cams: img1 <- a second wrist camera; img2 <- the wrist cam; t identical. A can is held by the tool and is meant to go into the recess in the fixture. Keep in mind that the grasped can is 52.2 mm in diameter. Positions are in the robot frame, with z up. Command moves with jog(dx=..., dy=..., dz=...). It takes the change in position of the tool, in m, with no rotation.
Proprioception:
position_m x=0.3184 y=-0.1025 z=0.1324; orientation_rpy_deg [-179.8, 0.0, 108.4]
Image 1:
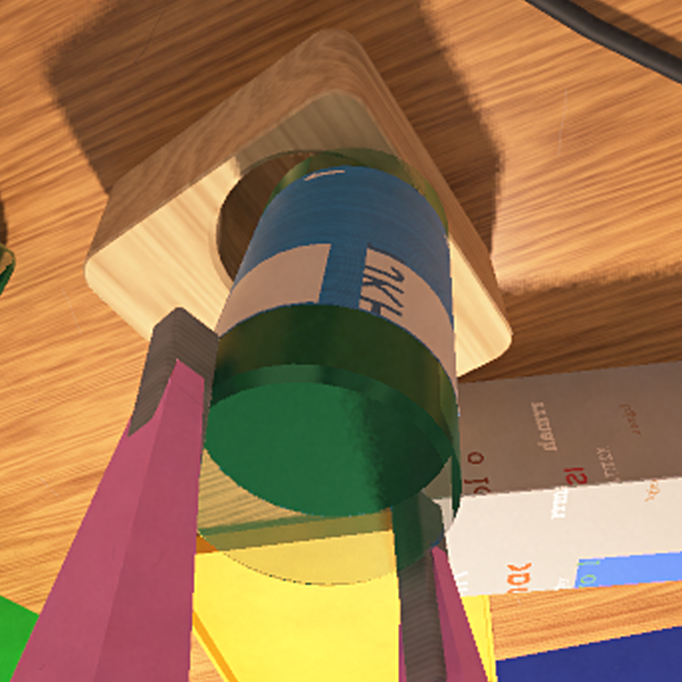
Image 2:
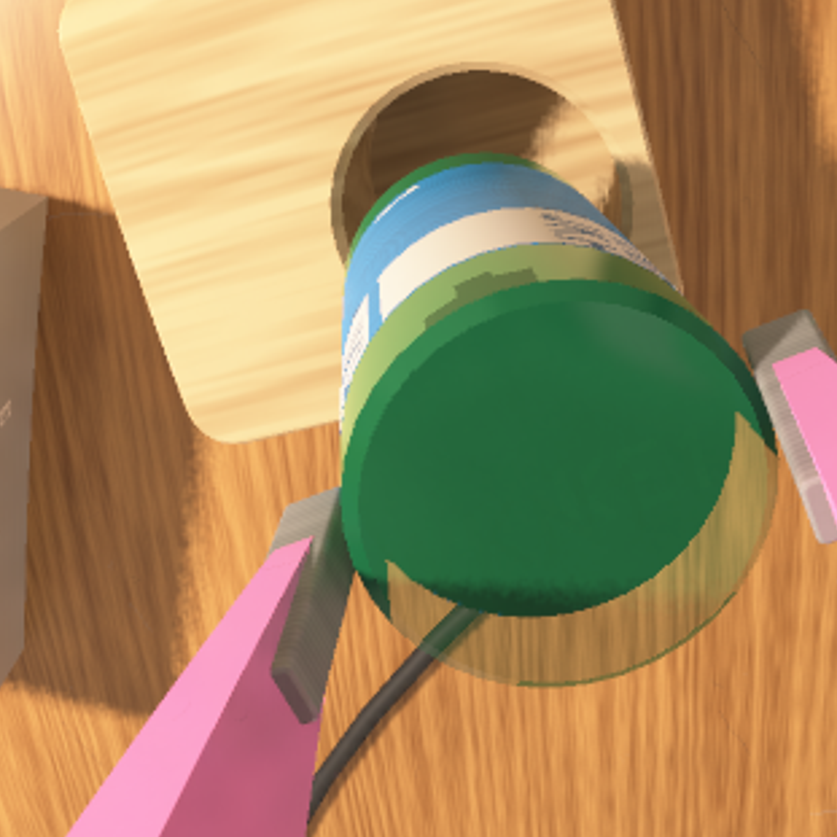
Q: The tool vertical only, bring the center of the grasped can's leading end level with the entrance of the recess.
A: jog(dx=0.0000, dy=0.0000, dz=-0.0040)
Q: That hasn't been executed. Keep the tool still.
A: jog(dx=0.0000, dy=0.0000, dz=0.0000)
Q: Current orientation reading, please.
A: [-179.8, 0.0, 108.4]
